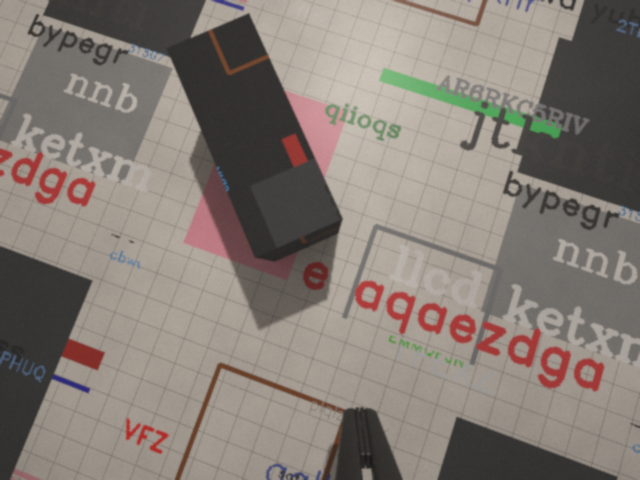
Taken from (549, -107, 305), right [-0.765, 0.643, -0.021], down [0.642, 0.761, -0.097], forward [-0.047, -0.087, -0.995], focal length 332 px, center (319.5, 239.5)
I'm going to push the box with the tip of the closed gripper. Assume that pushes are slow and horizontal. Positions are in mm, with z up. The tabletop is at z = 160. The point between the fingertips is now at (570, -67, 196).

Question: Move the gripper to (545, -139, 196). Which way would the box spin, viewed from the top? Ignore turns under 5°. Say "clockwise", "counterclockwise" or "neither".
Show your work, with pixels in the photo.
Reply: The push goes from (359, 413) to (276, 193).
In the photo, it goes mostly up.
The center of mass is at (263, 153). Projected to the push's height, it's at (255, 137).
The push's line passes through the center of mass.
Pushing up, through the center of mass, slides it with almost no turn.
Answer: neither

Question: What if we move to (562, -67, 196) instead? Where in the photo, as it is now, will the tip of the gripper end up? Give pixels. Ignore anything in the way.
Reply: (377, 397)

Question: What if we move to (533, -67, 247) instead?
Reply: (558, 393)
